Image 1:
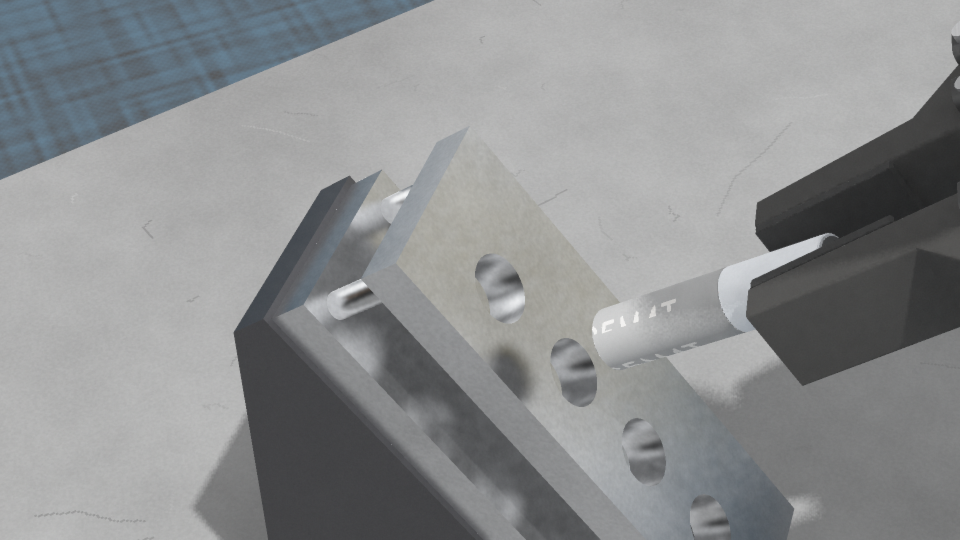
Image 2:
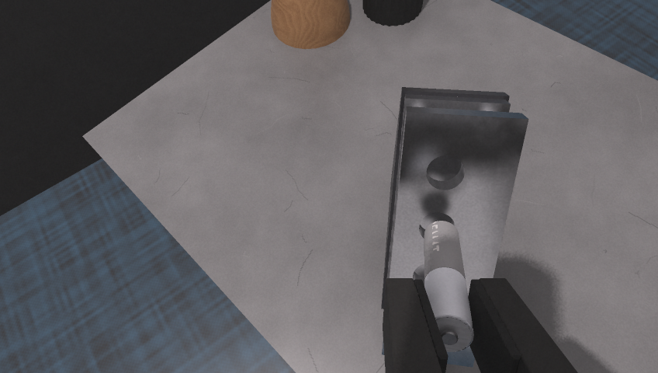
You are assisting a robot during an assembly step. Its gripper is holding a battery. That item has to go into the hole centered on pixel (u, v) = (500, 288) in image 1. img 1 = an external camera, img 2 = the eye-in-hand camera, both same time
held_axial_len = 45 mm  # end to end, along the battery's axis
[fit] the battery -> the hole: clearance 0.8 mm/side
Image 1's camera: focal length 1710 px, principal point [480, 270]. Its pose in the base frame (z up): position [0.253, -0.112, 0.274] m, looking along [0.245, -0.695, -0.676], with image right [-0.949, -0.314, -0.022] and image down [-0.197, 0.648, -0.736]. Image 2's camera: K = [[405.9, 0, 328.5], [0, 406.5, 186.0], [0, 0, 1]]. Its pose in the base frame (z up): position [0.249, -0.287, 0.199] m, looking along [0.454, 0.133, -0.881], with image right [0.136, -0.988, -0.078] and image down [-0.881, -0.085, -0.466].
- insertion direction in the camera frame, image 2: [0.16, -0.39, 0.91]
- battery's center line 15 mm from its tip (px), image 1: [683, 316]
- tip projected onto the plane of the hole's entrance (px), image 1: [561, 358]
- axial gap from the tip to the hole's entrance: 1.09 cm
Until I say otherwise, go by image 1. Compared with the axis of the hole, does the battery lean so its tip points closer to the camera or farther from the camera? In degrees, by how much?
3° farther
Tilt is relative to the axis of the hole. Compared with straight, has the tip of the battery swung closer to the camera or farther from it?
farther
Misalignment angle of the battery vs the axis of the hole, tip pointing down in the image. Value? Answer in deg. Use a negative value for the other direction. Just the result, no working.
-2
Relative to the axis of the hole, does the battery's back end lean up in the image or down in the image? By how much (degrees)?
2° down
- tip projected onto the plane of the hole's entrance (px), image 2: [438, 218]
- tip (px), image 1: [611, 339]
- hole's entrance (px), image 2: [445, 173]
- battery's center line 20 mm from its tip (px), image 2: [444, 271]
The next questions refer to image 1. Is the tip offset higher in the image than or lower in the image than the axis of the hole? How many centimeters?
1.44 cm lower
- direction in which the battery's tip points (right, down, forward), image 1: [-0.71, 0.27, 0.65]
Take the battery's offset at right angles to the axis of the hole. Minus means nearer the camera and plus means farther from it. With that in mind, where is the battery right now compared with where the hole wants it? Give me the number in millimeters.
+8.6 mm
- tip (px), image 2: [441, 234]
